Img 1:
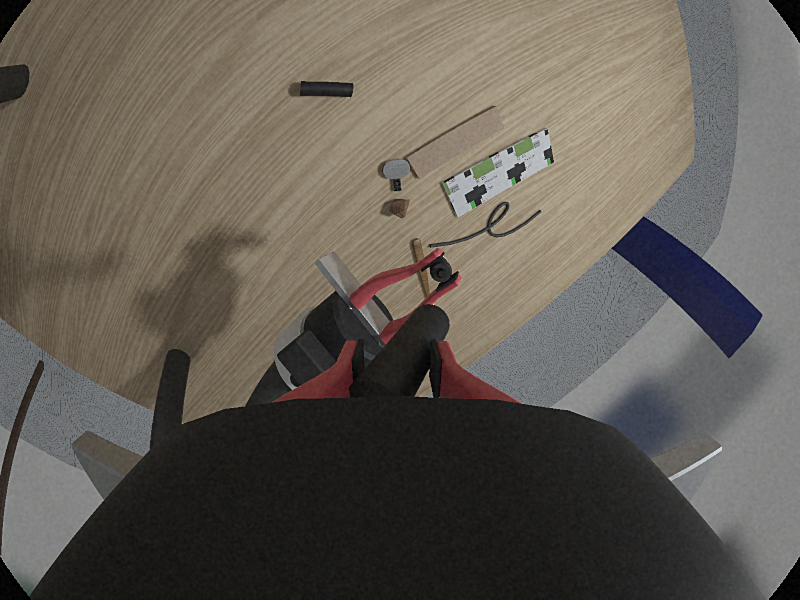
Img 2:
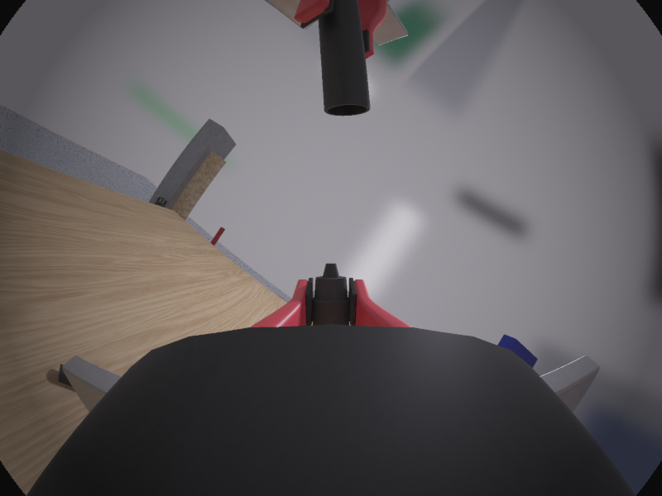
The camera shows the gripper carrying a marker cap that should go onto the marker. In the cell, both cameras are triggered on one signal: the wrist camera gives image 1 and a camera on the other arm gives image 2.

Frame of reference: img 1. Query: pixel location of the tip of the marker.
(441, 274)
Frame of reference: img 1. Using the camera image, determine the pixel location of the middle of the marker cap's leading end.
(430, 322)
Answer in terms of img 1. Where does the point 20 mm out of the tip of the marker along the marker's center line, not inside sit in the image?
(443, 279)
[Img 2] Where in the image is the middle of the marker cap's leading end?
(347, 110)
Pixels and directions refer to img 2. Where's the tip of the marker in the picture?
(331, 263)
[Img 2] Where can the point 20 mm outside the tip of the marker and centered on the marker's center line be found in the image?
(330, 210)
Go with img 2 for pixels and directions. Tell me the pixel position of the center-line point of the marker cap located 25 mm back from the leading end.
(342, 52)
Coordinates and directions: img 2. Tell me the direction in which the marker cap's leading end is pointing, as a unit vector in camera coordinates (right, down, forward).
[0.06, 0.96, 0.28]
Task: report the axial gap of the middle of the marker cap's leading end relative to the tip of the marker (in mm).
55.3 mm
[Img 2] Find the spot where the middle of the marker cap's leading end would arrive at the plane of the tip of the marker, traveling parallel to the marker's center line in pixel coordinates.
(349, 265)
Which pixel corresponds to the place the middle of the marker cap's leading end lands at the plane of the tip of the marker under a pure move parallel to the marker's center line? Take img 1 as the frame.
(429, 295)
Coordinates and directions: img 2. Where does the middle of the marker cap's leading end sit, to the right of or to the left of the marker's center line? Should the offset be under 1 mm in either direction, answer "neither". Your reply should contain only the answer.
Right
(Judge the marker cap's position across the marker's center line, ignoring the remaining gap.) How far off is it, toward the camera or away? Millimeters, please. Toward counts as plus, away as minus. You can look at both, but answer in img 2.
+13.2 mm
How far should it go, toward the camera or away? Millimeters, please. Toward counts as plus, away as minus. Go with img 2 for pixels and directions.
-13.2 mm
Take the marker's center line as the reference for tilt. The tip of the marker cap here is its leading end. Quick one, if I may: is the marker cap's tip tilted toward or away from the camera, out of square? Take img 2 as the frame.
Away
